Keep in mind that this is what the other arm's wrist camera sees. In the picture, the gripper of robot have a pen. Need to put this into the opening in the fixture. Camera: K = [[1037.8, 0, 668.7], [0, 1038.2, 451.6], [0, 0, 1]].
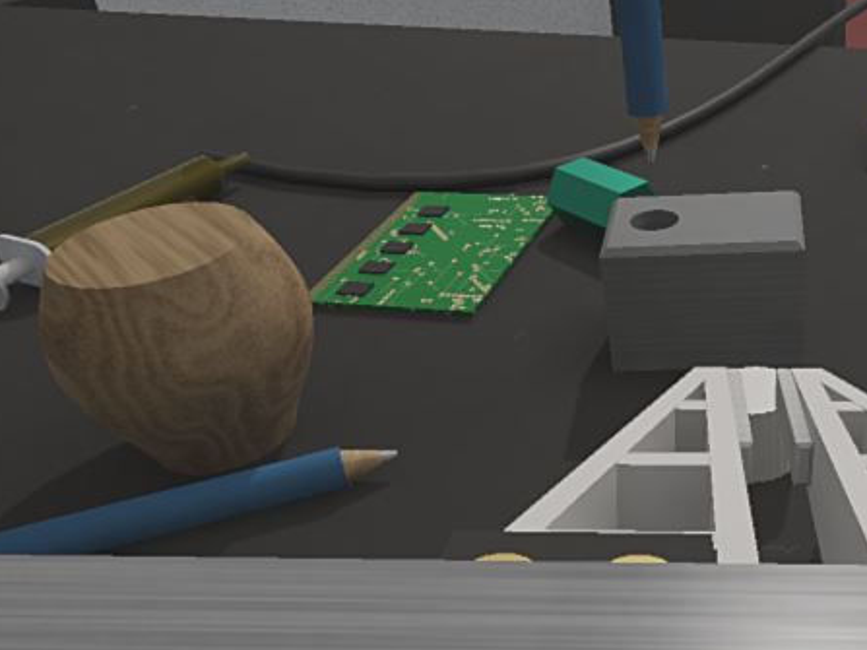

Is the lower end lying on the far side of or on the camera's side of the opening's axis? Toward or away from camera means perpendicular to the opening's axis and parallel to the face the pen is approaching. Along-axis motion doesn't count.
camera's side

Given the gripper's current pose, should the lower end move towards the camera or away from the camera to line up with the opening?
away

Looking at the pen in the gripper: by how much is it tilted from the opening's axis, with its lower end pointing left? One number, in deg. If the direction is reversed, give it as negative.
0
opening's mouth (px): (654, 220)
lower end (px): (651, 160)
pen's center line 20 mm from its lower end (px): (644, 75)
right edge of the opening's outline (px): (679, 218)
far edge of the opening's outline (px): (653, 209)
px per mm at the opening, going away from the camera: 1.7
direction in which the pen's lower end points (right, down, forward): [0.07, 0.80, 0.60]
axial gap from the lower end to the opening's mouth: 17 mm
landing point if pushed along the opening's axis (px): (657, 228)
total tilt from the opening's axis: 0°
